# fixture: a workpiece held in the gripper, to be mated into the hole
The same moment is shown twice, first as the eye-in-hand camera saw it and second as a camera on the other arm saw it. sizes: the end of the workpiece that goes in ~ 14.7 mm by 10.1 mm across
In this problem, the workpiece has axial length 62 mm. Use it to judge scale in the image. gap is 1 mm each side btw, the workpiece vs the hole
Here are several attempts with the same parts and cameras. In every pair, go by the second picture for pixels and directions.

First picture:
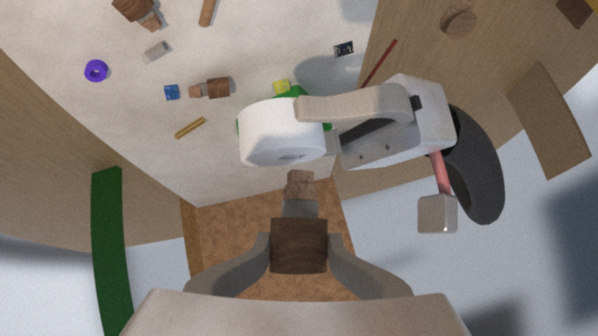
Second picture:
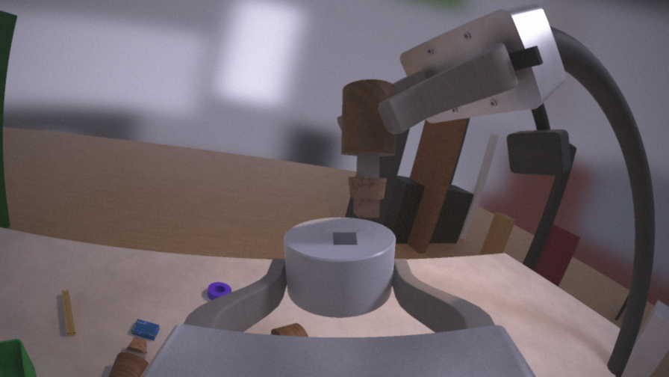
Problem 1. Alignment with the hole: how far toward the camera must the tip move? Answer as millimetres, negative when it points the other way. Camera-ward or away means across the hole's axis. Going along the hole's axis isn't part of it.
0.8
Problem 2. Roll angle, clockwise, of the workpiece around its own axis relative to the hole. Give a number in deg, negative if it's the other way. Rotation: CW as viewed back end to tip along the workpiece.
-7.0
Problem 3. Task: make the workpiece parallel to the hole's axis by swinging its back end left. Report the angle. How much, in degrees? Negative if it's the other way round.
1.0
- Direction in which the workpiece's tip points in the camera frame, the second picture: [-0.03, 1.00, 0.06]
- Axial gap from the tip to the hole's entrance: 12.1 mm

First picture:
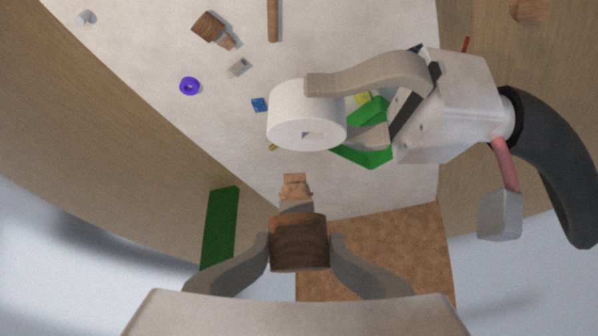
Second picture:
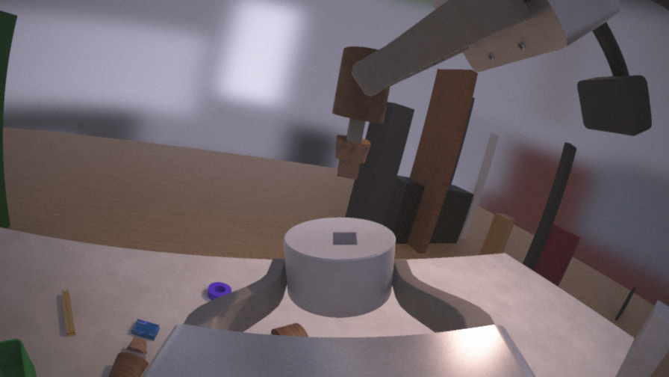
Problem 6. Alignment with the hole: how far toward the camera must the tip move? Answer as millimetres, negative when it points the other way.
12.8
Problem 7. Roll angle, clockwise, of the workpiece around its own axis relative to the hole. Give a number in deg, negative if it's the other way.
0.0
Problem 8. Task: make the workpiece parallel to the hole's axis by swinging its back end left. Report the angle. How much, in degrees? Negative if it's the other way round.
10.3
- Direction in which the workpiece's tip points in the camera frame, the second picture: [-0.17, 0.94, 0.30]
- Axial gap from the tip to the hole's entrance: 30.3 mm

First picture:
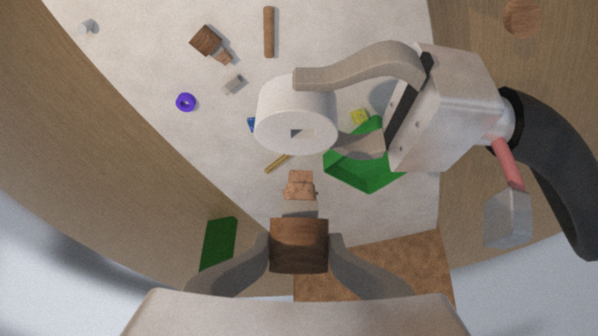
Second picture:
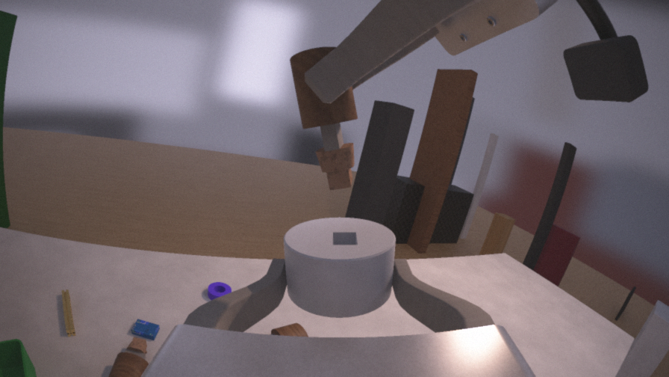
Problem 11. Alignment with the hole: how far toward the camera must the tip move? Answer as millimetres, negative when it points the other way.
1.0
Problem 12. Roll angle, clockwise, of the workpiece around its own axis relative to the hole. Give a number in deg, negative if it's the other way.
5.6
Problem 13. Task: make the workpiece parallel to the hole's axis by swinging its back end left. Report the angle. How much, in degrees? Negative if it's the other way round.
-10.1
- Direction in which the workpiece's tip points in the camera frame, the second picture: [0.18, 0.96, 0.23]
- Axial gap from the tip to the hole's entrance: 27.2 mm
